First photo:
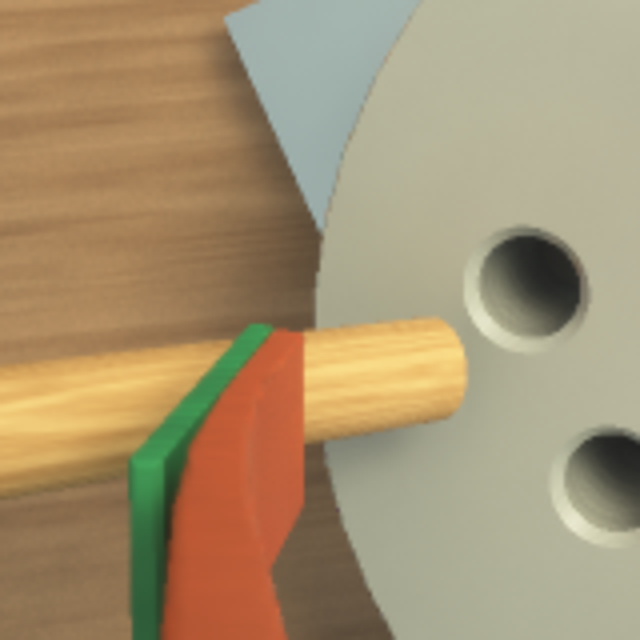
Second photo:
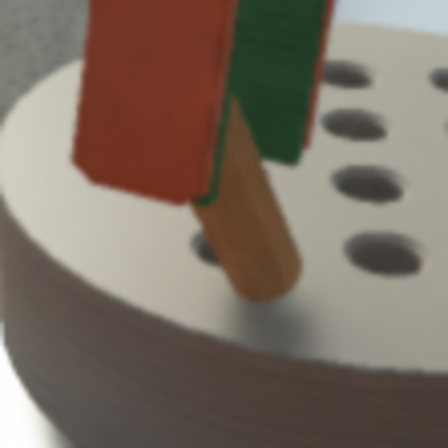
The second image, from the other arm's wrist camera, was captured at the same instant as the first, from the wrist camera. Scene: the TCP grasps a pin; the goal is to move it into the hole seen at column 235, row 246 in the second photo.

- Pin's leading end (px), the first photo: (433, 368)
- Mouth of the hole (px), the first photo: (525, 290)
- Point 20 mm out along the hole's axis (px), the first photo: (463, 345)
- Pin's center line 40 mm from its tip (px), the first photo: (42, 426)
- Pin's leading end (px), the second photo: (265, 269)
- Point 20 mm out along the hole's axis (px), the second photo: (244, 125)
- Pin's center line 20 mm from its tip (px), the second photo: (230, 193)
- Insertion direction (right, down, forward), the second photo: [-0.08, 0.85, 0.52]
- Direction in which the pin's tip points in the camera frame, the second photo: [0.23, 0.48, 0.85]
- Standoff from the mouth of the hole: 3.1 mm
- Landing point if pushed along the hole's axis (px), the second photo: (263, 288)
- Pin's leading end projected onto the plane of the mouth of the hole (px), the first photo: (443, 359)

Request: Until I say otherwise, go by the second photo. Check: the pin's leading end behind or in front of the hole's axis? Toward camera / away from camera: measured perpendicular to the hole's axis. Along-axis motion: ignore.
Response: In front

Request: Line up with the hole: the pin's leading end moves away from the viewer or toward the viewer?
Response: Away

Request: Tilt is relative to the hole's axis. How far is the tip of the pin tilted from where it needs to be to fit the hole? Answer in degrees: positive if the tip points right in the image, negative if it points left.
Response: +16.1°

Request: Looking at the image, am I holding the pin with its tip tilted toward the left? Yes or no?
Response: No

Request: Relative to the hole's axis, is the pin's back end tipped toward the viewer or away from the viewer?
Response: Toward

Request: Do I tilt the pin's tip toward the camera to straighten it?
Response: Yes.

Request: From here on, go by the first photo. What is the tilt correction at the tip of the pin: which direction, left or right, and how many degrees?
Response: Left, 32.7°
